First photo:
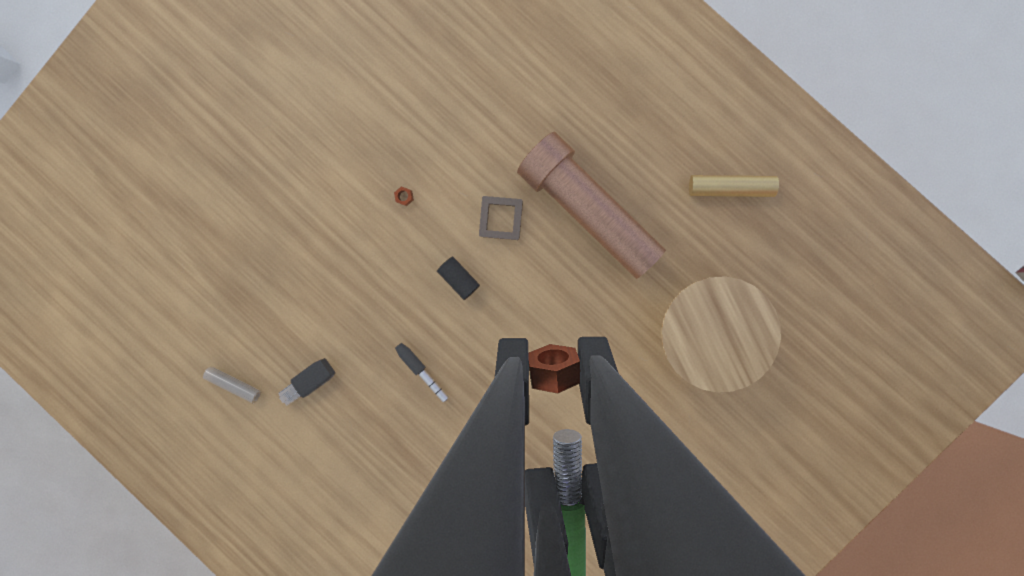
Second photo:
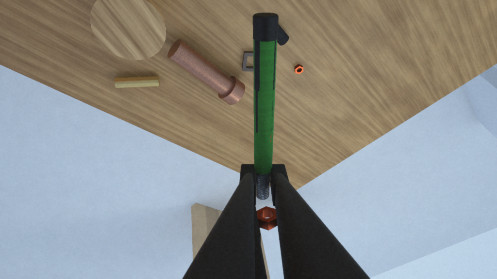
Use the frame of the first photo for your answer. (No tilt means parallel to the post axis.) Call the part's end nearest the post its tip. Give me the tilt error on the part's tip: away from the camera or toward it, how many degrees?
Away from the camera, 6.6°
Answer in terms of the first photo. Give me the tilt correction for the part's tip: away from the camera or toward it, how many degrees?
Toward the camera, 6.6°
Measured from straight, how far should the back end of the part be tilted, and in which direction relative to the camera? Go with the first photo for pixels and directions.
6.6°, away from the camera
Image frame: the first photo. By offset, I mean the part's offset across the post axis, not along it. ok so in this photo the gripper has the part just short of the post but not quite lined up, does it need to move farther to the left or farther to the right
farther to the right
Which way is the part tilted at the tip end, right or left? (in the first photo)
Right
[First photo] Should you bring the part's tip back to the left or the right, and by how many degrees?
The left, 2.7°
